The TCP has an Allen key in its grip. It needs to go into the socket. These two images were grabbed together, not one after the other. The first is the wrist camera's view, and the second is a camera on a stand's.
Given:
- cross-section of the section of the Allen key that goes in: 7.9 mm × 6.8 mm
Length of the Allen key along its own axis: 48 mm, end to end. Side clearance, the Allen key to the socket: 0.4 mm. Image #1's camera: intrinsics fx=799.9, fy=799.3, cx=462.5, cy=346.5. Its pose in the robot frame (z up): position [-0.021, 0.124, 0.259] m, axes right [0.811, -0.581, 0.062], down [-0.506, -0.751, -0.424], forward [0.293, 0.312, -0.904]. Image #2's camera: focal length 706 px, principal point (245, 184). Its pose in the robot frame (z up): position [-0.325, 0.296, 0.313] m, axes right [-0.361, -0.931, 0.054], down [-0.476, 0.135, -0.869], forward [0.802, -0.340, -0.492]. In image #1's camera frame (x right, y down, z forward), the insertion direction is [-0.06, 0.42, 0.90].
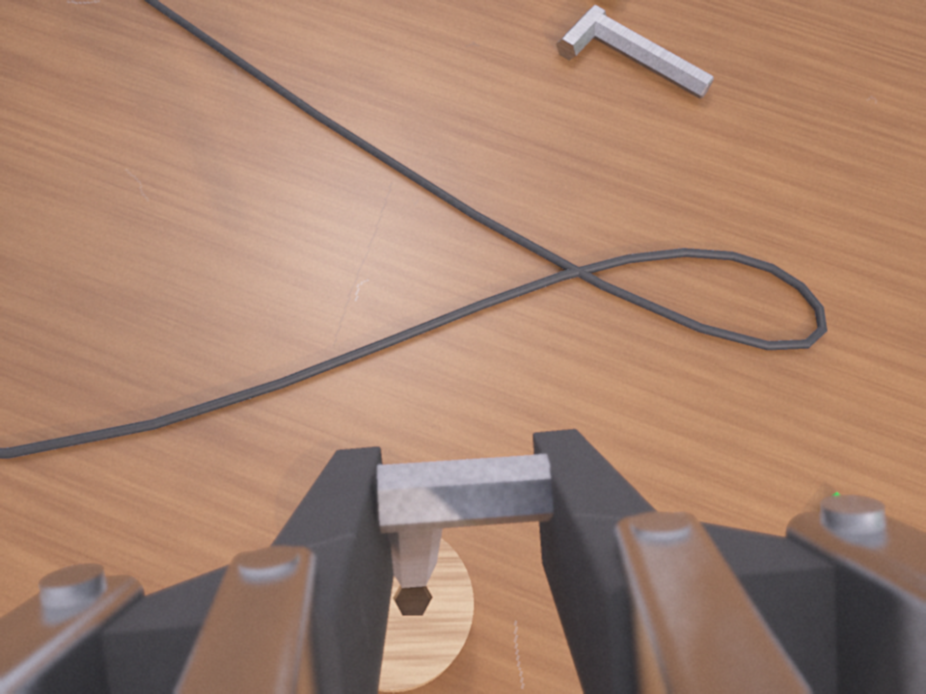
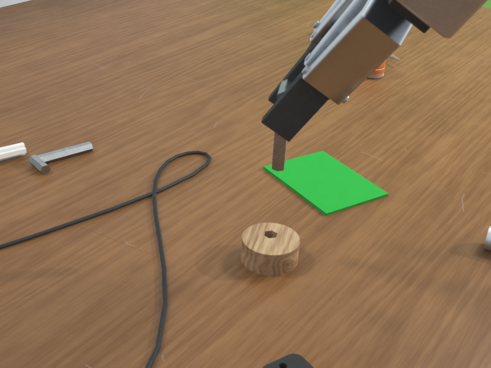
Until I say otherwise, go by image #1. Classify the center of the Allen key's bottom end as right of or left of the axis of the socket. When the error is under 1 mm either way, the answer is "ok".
ok

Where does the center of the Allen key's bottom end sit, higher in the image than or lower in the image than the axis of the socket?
lower

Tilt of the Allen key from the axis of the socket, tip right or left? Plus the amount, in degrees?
0°

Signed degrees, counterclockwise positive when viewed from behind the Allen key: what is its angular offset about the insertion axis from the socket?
+4

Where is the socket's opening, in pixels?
(412, 597)

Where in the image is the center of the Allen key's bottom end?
(412, 565)

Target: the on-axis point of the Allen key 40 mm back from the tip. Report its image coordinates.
(413, 506)

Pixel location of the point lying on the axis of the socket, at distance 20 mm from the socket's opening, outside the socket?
(413, 582)

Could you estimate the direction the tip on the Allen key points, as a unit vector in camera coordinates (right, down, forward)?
[-0.06, 0.43, 0.90]

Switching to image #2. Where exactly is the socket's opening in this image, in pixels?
(270, 234)

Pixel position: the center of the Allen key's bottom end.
(278, 168)

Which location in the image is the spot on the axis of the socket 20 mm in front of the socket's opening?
(273, 205)

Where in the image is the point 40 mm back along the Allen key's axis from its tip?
(283, 103)

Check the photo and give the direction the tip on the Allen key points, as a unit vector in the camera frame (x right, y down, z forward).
[-0.05, 0.87, 0.49]

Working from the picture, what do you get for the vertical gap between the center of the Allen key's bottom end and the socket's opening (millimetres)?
45.0 mm

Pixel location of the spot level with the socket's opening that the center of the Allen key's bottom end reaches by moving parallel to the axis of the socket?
(272, 234)

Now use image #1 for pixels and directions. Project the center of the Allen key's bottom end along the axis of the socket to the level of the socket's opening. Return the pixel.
(411, 602)
